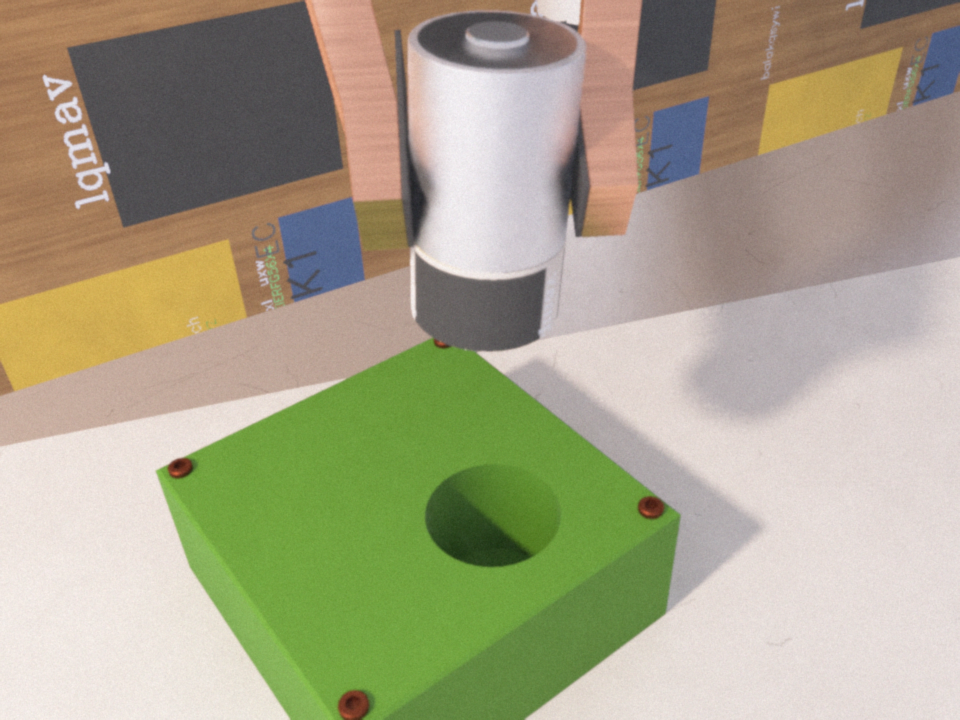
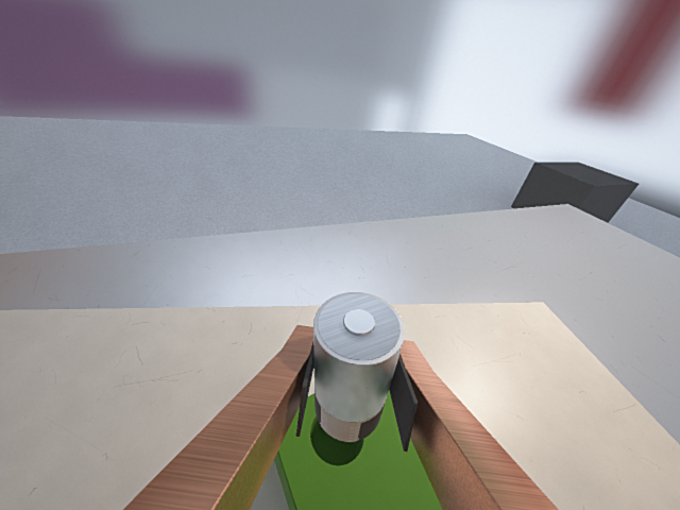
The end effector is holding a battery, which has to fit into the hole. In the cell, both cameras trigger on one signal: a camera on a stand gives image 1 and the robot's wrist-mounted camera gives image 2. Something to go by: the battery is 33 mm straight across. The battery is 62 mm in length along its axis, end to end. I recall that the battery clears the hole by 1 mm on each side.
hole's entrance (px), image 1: (492, 512)
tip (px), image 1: (484, 308)
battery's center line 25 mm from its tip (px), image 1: (489, 210)
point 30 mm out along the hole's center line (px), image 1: (489, 427)
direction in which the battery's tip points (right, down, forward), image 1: [-0.04, 0.78, 0.62]
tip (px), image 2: (348, 404)
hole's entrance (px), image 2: (337, 432)
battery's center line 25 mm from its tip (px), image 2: (351, 376)
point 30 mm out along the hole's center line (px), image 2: (343, 411)
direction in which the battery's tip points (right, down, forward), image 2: [-0.05, 0.80, 0.59]
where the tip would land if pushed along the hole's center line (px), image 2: (335, 448)
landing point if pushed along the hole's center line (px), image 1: (491, 487)
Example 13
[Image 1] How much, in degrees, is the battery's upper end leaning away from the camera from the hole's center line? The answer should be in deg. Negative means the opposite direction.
+0.3
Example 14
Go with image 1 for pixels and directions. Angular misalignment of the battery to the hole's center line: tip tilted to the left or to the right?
left
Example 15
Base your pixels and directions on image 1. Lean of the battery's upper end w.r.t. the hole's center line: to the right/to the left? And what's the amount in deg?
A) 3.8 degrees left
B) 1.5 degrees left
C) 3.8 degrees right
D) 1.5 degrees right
C
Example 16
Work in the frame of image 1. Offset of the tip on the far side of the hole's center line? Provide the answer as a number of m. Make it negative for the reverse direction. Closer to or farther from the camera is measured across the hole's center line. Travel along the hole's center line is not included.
+0.0089
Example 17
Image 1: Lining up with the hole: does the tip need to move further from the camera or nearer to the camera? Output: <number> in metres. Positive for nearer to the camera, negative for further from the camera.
+0.0089
